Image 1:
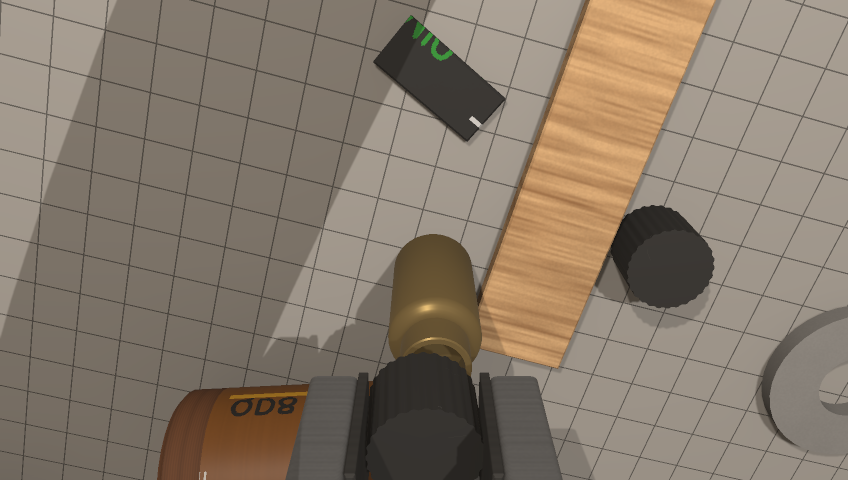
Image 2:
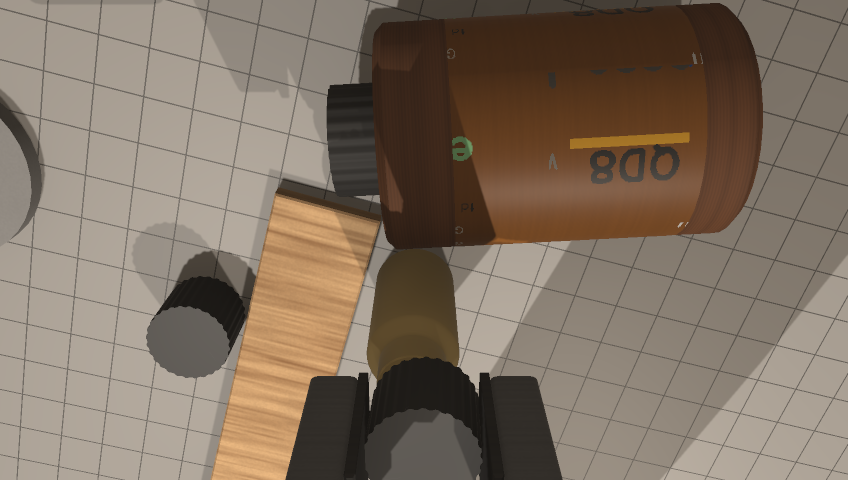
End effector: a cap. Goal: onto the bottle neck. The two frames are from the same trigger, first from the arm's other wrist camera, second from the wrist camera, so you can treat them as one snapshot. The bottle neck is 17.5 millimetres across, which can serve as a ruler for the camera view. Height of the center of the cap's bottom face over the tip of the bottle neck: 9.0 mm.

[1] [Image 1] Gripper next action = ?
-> Shift the cap 3 mm right and 2 mm closer to the camera. Then guide it straight on.
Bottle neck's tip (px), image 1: (435, 369)
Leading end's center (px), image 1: (422, 397)
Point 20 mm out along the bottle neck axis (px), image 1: (437, 420)
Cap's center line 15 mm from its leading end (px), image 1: (424, 440)
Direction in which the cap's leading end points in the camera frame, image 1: [-0.03, -0.41, 0.91]
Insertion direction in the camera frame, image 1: [0.00, -0.39, 0.92]
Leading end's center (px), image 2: (425, 403)
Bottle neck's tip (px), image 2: (412, 386)
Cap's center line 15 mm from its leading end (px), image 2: (423, 443)
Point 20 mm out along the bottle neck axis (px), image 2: (410, 439)
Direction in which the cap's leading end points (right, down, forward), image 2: [0.03, -0.36, 0.93]
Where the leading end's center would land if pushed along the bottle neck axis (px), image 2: (425, 381)
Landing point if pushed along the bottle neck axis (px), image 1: (422, 375)
